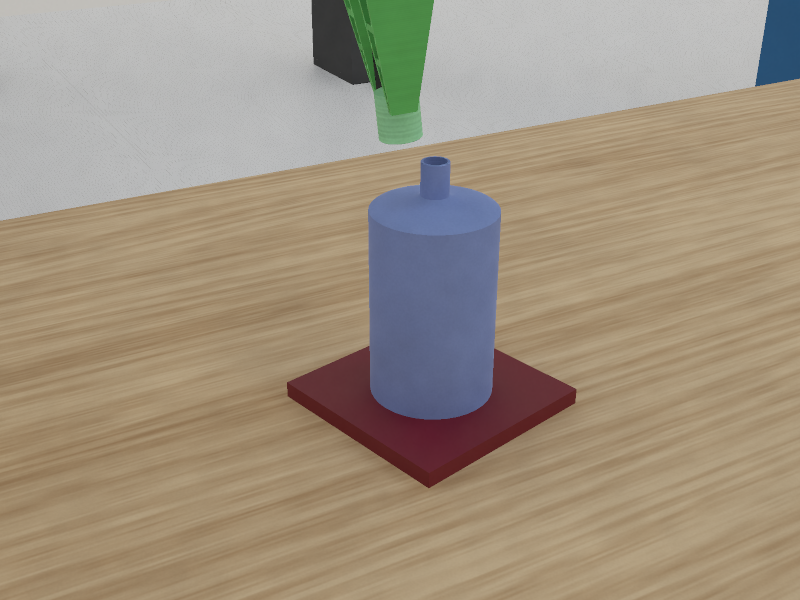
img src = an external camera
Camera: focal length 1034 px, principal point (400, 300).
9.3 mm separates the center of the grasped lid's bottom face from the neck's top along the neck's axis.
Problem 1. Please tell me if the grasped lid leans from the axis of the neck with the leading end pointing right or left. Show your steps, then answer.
Leading end at (400, 137)
10 mm back along its center line: (397, 108)
If it were straight, that would be at (401, 108)
The difference has a component of 3.1 px left
At about 3.01 px/mm, that's 3.1 / 3.01 = 1.0 mm
Its top leans asin(1.0 / 10) = 6° that way, so its leading end points right
=> Right

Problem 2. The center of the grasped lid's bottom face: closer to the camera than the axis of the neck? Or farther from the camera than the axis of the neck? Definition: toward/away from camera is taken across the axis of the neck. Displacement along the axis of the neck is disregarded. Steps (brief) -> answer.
Leading end at (400, 137), neck at (435, 161)
Gap along the axis ≈ 9.3 mm
Pushed straight on, it lands at (400, 163)
Its miss has a component of 3.1 px closer to the camera
Scale that way ≈ 0.99 px/mm
Offset = 3.1 / 0.99 = 3.1 mm
=> Closer
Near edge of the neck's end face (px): (435, 166)
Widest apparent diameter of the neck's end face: 30 px
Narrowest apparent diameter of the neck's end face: 10 px
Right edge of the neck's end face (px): (450, 161)
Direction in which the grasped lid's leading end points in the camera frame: [0.10, 0.89, 0.45]
